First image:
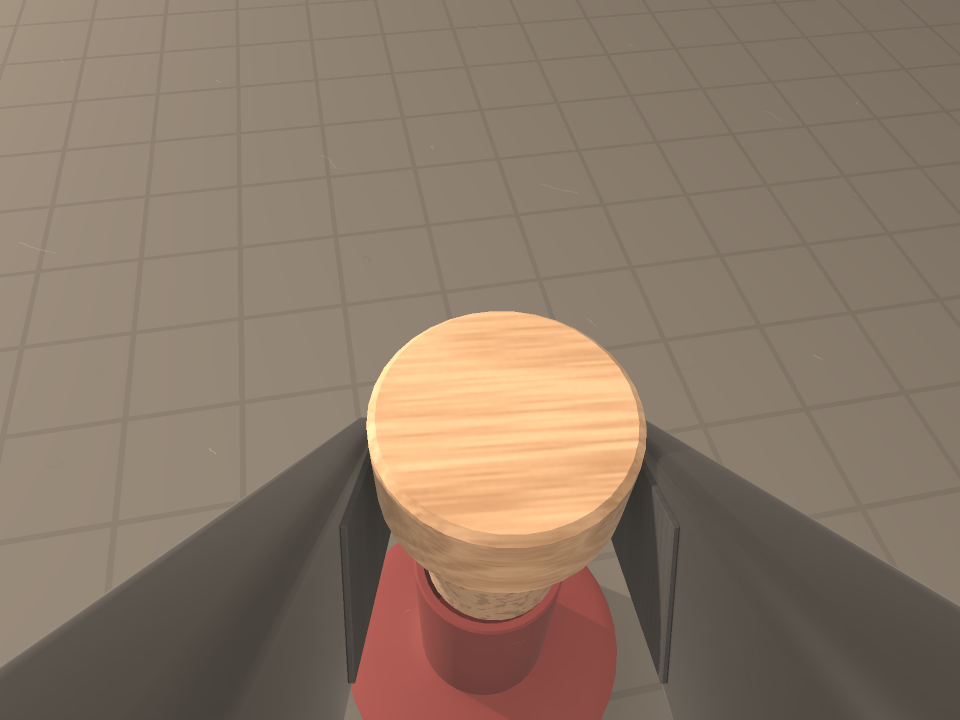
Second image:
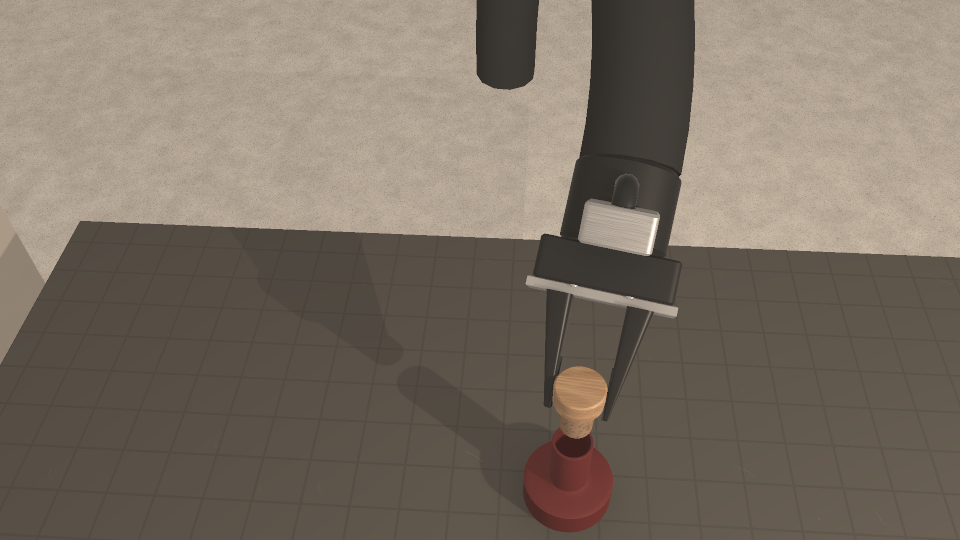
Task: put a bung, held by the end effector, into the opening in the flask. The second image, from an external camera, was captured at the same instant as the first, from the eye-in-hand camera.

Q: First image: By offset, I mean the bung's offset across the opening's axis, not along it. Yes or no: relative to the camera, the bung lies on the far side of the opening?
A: No
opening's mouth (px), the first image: [489, 556]
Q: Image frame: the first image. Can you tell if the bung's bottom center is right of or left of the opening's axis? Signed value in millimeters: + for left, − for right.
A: -0.5
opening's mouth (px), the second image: [572, 441]
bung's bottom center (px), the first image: [492, 554]
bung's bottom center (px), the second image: [575, 424]
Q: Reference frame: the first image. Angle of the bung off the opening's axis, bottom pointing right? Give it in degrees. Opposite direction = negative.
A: 0
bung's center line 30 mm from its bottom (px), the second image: [579, 396]
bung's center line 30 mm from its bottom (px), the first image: [502, 456]
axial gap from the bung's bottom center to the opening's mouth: 12.6 mm
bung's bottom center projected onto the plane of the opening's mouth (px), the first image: [489, 583]
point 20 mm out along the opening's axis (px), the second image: [575, 424]
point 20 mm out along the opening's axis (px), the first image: [494, 503]
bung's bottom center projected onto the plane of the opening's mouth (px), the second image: [574, 435]
